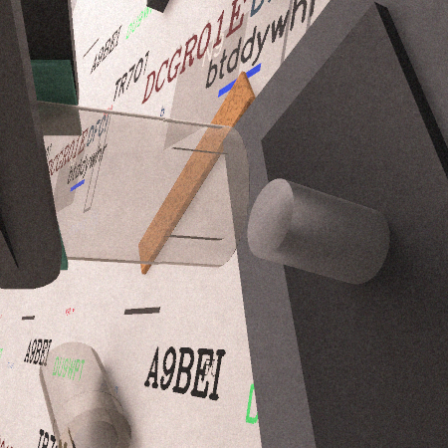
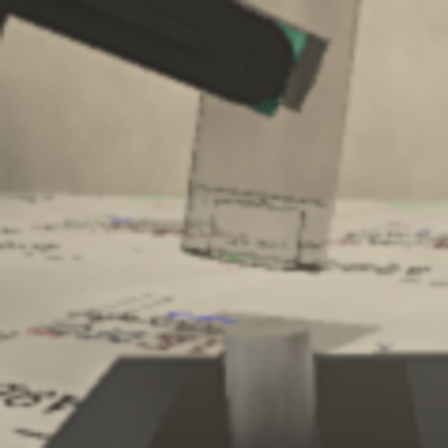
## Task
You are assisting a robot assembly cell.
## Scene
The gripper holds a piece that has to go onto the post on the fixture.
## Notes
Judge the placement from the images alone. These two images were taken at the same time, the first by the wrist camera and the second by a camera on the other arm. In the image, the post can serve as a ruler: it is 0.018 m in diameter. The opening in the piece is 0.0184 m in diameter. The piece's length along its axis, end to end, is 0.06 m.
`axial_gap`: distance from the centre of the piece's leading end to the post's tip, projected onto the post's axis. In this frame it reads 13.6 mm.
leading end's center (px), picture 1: (220, 196)
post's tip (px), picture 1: (269, 217)
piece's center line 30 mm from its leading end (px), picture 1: (79, 183)
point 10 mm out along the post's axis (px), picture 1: (230, 205)
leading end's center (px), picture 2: (252, 260)
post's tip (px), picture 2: (266, 326)
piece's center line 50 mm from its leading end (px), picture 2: (283, 18)
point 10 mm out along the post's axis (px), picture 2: (264, 277)
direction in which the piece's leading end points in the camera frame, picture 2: [-0.13, 0.99, -0.02]
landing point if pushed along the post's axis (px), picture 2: (256, 326)
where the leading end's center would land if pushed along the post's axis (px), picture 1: (275, 213)
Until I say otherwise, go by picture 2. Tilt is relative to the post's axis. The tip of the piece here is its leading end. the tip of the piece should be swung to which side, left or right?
right
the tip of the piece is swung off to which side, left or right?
left
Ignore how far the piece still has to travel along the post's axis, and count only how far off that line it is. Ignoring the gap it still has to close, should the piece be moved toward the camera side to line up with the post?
Yes
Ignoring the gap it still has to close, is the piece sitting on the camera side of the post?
No
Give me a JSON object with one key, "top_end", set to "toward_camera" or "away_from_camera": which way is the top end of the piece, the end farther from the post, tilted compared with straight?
{"top_end": "away_from_camera"}
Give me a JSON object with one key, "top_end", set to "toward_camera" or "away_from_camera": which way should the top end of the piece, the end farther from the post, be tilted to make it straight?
{"top_end": "toward_camera"}
